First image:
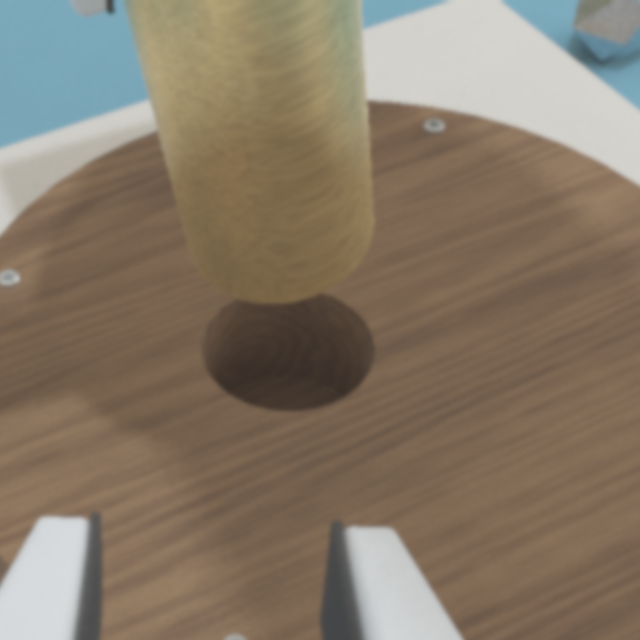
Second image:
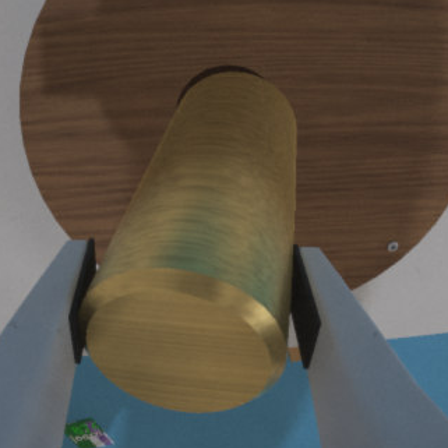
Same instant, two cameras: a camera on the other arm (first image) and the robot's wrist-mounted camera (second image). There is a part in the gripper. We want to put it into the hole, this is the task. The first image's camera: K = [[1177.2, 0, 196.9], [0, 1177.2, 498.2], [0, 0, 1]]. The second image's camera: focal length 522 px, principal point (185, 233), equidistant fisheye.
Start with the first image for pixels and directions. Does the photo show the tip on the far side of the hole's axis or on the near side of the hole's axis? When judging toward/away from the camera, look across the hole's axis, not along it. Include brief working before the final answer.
The first image: tip at (281, 237), hole at (287, 346)
The second image: tip at (236, 125), hole at (227, 115)
Let g be the gap along the axis, d the offset away from the first image's camera, and s the offset to the right in the first image
s ≈ -1.8 mm
In the first image it looks 17.9 mm out along the axis: 0.7 g + 0.71 d = 17.9
In the second image it looks 3.0 mm out along the axis: 0.35 g - 0.71 d + 0.62 s = 3.0
Solving: g = 21.0 mm, d = 4.5 mm
Final answer: far side

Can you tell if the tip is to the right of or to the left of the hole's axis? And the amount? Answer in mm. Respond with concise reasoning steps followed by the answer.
Tip at (281, 237), hole at (287, 346)
Gap along the axis ≈ 21.0 mm
Pushed straight in, it lands at (278, 328)
Its miss has a component of 10.3 px left
Scale that way ≈ 5.65 px/mm
Offset = 10.3 / 5.65 = 1.8 mm
Final answer: left, 1.8 mm

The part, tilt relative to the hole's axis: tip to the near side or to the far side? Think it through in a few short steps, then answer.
Tip at (281, 237)
30 mm back along its center line: (258, 97)
If it were straight, that would be at (286, 74)
The difference has a component of 19.7 px to the near side
At about 4.1 px/mm, that's 19.7 / 4.1 = 4.8 mm
Its back end leans asin(4.8 / 30) = 9° that way, so its tip points to the far side
Final answer: far side
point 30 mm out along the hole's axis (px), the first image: (293, 211)
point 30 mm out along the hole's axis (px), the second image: (236, 157)
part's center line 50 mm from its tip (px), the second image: (204, 250)
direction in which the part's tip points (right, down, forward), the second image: [0.19, -0.60, 0.78]
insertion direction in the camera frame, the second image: [0.00, -0.54, 0.84]
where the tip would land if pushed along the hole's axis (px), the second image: (229, 99)

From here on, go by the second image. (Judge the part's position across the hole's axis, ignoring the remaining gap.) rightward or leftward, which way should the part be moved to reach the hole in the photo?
leftward

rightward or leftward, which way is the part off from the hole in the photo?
rightward
